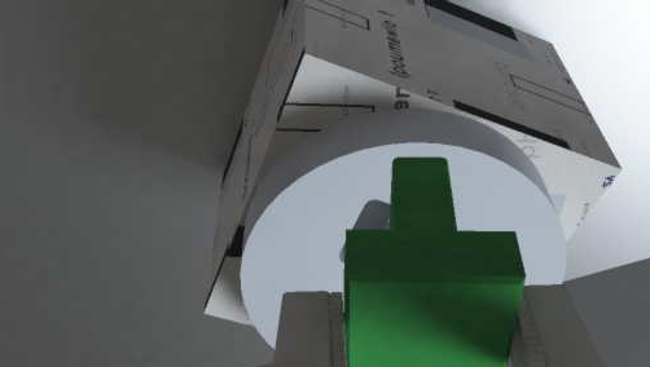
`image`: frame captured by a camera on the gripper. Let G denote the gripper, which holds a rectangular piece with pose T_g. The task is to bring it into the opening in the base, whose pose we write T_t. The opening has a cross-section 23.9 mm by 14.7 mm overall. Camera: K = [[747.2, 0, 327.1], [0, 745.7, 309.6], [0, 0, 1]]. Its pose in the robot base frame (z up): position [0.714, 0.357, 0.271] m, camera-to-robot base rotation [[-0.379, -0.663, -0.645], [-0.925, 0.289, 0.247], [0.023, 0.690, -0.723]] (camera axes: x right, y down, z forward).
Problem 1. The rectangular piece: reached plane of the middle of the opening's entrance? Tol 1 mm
no

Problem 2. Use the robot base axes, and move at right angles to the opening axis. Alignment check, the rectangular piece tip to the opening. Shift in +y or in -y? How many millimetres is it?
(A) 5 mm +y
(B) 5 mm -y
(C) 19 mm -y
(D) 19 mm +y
D
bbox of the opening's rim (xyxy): [335, 197, 417, 273]
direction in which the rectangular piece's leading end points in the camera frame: [0.05, -0.67, 0.74]
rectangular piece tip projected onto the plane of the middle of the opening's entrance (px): x=403, y=123

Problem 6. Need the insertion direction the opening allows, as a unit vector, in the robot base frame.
[0.00, 0.00, -1.00]
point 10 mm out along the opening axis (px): x=377, y=259

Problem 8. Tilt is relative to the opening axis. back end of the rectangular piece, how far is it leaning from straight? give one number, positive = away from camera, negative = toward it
-2.1°
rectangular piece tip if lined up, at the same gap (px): x=384, y=317
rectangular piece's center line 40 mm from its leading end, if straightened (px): x=441, y=328
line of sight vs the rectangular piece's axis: 33.9 degrees
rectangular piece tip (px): x=417, y=199
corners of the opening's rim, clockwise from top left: x=368, y=197, x=417, y=212, x=381, y=273, x=335, y=260

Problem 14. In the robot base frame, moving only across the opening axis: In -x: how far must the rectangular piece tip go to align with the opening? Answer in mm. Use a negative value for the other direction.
31

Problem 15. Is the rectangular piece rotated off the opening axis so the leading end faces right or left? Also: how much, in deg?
right, 3.7 degrees

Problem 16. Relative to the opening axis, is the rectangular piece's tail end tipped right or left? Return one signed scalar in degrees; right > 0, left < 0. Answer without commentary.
-3.7
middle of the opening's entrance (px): x=375, y=237

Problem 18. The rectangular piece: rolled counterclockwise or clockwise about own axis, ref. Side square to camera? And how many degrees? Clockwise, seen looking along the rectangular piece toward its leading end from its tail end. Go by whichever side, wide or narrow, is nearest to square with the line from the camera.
clockwise, 7.2 degrees

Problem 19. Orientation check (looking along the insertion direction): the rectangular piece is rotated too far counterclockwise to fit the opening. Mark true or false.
True

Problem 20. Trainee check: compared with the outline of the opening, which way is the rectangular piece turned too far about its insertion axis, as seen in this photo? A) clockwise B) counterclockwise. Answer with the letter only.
B

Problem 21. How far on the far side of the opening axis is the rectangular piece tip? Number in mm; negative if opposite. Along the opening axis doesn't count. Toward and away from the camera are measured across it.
-35

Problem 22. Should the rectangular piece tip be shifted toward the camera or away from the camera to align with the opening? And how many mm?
away, 35 mm
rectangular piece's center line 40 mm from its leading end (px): x=426, y=324
